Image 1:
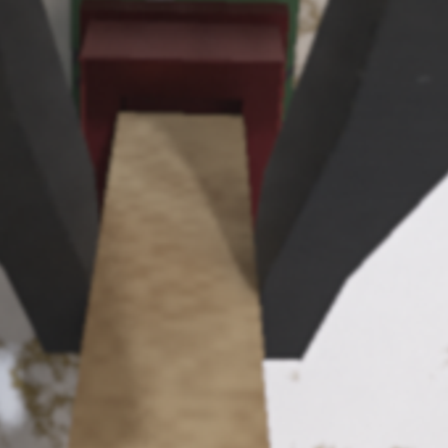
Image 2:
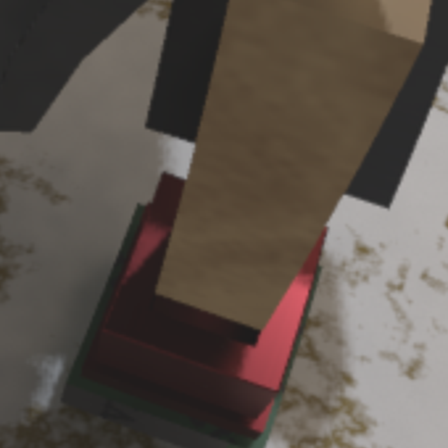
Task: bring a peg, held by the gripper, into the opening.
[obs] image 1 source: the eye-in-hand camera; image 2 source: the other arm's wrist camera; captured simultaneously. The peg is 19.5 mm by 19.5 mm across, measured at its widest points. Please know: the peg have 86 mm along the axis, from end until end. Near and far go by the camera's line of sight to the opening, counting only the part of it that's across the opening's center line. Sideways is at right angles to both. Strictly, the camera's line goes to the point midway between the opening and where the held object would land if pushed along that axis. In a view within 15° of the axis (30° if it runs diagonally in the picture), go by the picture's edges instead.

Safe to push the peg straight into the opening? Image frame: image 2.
Yes. It's lined up and straight, so push it straight in.
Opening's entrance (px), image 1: (180,154)
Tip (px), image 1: (179,171)
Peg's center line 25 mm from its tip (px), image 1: (176,243)
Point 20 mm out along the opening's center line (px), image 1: (178,206)
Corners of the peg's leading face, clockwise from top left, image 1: (119,113), (242,116), (235,226), (119,223)
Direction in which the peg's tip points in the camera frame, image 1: [0.03, -0.52, 0.85]
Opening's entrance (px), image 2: (220,277)
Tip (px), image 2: (226,260)
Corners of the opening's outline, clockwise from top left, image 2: (184,210), (288,246), (255,347), (148,309)
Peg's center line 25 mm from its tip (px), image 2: (252,198)
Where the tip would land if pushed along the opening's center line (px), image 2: (220,276)
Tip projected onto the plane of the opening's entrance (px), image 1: (179,153)
